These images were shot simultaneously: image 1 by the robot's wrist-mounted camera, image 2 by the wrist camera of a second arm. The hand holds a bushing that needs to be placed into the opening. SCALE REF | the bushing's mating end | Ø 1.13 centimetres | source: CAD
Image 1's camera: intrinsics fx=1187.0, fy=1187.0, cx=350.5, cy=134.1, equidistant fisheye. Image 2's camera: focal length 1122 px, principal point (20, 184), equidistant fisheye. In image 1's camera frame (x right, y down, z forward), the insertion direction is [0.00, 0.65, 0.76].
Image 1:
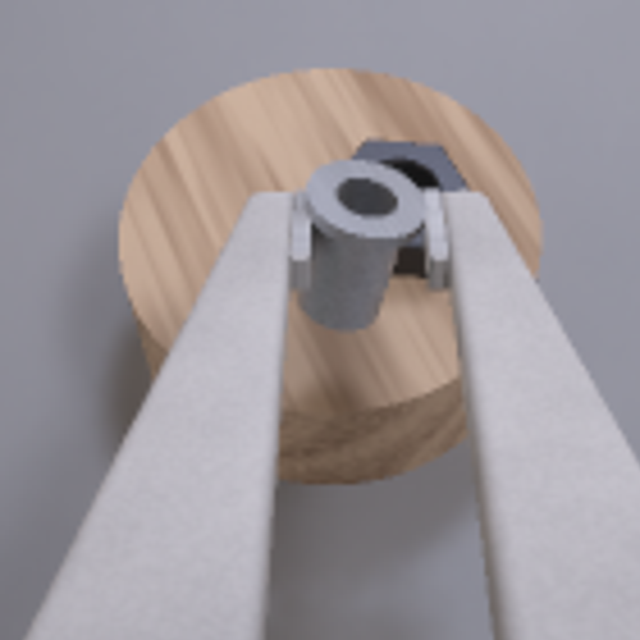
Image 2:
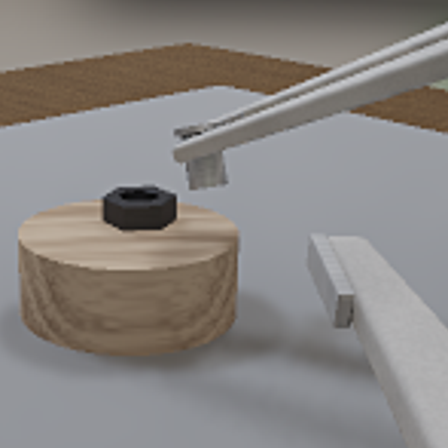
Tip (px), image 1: (338, 301)
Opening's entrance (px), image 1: (399, 190)
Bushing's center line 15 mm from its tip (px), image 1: (362, 215)
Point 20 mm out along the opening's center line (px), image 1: (403, 101)
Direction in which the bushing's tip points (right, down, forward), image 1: [-0.20, 0.80, 0.56]
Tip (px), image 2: (208, 187)
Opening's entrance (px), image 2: (139, 195)
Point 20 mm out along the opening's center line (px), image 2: (139, 131)
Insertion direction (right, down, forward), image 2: [0.03, 0.96, 0.28]
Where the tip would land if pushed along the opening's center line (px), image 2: (208, 211)
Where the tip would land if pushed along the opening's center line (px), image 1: (339, 329)
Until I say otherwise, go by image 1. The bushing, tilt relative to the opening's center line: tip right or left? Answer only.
Left
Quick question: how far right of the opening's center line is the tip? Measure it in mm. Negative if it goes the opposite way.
-8.3
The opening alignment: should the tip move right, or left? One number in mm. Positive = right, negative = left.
8.3
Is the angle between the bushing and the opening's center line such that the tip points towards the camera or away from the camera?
Towards
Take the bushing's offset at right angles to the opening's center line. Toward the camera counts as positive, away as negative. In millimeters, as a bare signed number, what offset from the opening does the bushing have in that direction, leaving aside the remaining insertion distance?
24.4
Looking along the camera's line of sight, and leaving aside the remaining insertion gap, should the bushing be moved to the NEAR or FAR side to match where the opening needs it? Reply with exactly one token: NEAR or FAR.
FAR
